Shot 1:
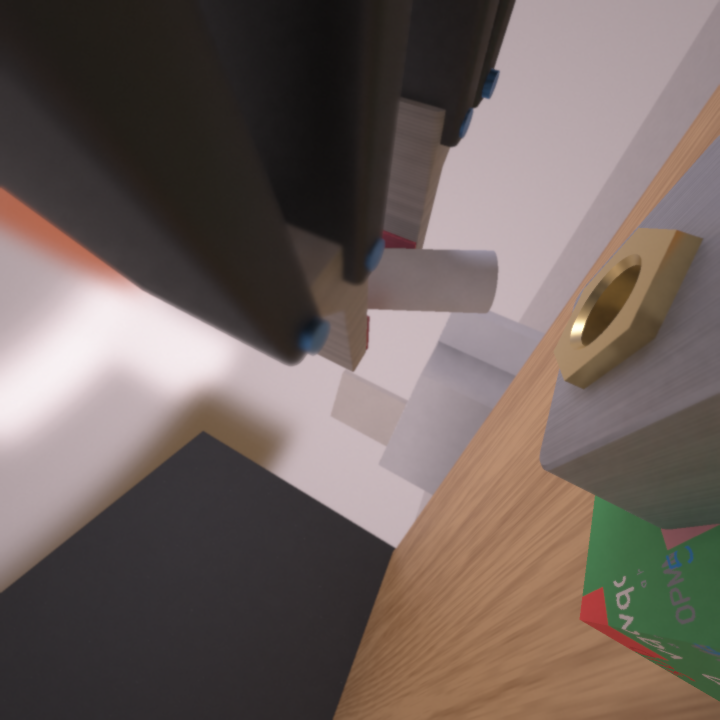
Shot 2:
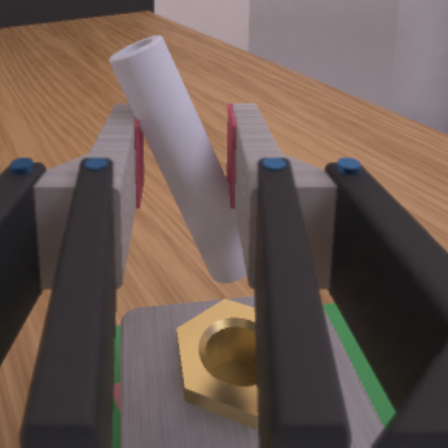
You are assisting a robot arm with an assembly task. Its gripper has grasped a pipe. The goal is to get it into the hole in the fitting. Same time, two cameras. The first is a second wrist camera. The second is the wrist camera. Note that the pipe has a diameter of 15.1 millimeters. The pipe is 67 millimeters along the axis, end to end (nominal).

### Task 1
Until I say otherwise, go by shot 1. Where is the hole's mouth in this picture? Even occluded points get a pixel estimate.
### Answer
(601, 304)

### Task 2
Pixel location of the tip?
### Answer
(488, 282)

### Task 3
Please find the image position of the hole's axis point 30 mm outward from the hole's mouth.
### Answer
(471, 253)

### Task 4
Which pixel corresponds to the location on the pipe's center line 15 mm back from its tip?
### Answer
(426, 280)

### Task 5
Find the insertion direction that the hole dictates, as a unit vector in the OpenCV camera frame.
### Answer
[0.88, 0.43, -0.21]

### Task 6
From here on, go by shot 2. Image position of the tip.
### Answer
(234, 262)

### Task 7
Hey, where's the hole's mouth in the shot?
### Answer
(238, 349)

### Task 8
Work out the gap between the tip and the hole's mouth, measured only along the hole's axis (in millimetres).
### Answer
23

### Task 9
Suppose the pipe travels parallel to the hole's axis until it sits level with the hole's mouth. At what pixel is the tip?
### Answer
(233, 333)

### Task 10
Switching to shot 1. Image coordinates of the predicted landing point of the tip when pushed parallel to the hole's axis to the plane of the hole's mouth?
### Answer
(584, 321)

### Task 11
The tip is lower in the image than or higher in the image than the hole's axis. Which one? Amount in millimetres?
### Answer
5 mm lower

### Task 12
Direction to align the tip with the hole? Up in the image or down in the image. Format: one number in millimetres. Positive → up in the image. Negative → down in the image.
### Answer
5

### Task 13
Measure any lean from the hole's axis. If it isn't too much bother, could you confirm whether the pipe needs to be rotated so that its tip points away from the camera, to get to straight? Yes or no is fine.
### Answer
No

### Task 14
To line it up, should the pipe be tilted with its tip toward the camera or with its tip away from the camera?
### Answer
Tilt it 14.7° with its tip toward the camera.

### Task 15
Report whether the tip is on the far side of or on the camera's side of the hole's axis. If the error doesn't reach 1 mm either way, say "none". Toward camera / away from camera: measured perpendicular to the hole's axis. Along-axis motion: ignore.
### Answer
Far side

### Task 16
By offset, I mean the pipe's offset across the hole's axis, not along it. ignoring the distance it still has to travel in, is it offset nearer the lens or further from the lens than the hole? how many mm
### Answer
further from the lens, 3 mm

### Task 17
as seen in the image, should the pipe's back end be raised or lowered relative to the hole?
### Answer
it should be raised.

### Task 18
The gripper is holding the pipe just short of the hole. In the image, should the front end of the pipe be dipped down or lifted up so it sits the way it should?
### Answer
down

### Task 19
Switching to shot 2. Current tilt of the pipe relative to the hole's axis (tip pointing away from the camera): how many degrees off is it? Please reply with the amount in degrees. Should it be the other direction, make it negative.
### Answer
-1.0

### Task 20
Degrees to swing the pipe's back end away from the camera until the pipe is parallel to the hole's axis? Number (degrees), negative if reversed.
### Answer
-1.0
